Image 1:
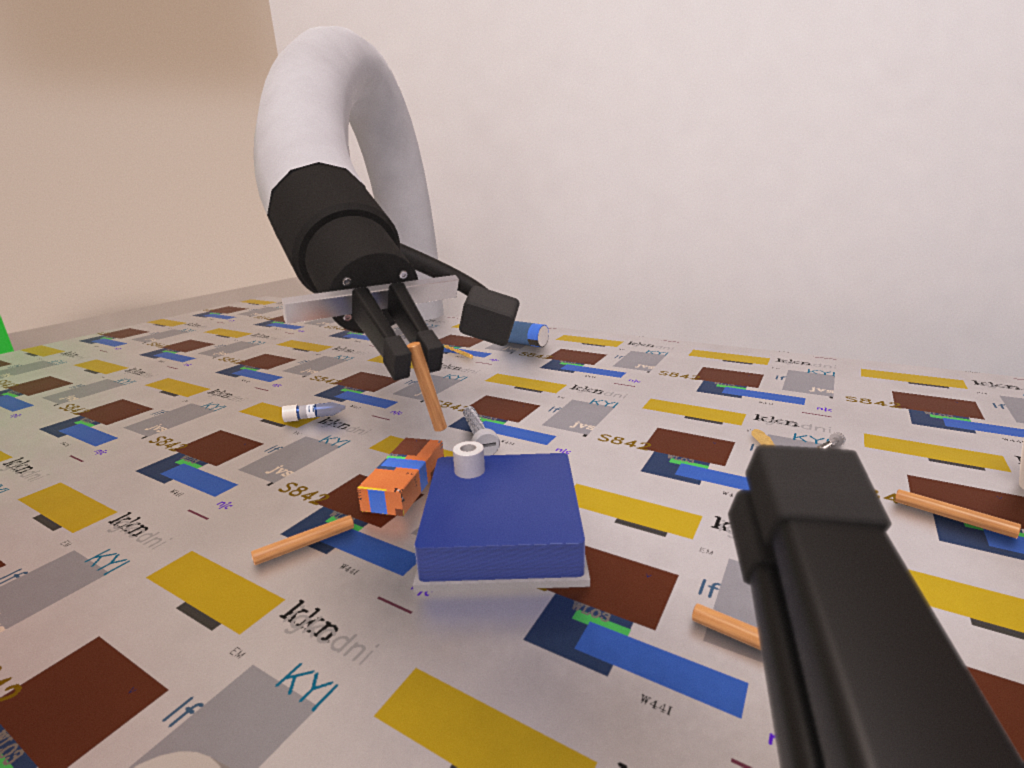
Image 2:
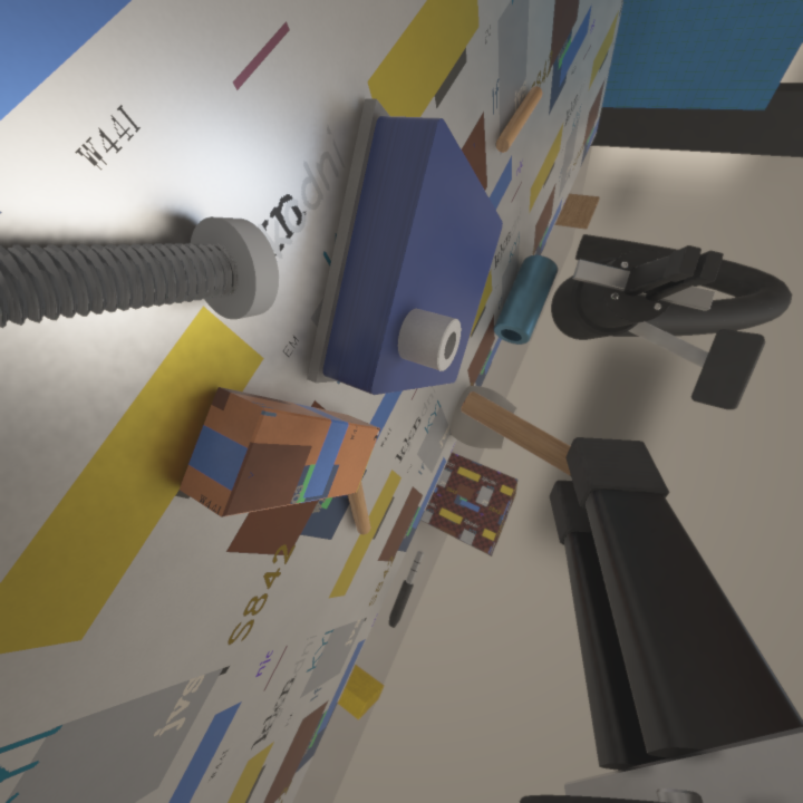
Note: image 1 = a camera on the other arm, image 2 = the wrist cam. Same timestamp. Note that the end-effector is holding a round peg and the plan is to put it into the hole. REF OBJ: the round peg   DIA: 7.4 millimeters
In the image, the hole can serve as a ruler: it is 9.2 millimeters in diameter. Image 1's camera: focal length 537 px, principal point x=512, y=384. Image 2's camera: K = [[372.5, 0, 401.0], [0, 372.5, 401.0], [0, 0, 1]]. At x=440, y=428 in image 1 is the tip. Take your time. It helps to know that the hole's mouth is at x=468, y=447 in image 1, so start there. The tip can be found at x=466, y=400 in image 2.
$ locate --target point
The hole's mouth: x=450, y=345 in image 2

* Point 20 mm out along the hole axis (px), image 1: x=465, y=415
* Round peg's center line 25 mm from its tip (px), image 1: x=427, y=389
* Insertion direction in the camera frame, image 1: [0.04, 0.94, 0.35]
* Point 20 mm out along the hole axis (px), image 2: x=511, y=363
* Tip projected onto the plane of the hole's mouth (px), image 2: x=434, y=389
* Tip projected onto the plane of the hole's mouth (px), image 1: x=442, y=446
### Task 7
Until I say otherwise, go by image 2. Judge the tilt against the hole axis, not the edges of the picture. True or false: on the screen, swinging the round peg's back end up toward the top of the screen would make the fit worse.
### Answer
False
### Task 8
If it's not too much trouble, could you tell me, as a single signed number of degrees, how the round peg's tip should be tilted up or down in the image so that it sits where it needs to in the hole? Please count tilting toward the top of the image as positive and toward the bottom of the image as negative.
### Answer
-11°
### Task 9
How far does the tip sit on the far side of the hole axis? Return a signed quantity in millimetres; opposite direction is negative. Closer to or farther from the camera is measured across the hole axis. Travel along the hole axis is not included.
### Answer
-1
